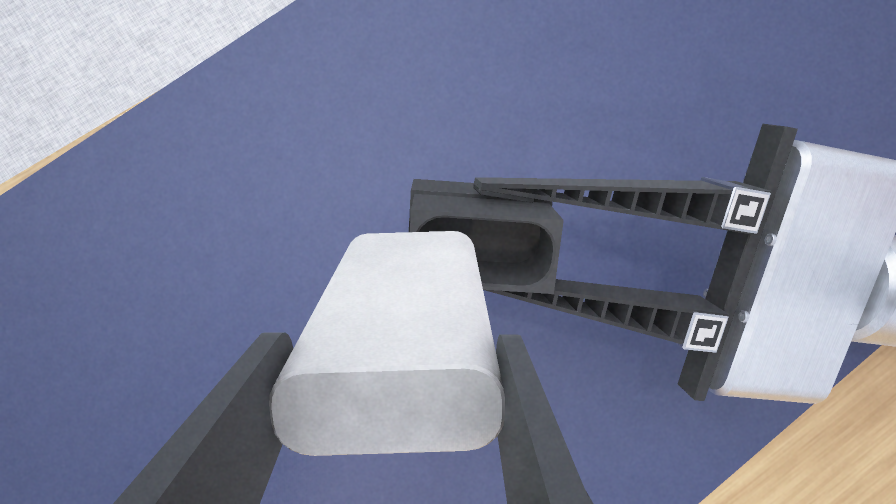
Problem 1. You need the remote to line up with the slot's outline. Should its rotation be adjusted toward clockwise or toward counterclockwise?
It should be adjusted toward clockwise.
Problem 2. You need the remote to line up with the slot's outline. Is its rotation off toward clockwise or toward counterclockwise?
It's off toward counterclockwise.
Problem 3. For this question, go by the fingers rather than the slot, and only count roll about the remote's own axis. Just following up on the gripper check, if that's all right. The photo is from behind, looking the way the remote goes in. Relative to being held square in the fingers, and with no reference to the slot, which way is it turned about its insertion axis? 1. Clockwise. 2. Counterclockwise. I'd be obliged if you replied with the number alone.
2
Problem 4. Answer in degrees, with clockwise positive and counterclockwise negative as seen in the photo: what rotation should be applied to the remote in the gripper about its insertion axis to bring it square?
+3°
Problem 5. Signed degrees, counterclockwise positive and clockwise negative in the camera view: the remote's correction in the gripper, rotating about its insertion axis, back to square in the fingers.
-3°
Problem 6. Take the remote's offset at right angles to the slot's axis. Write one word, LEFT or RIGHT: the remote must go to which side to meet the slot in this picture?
RIGHT
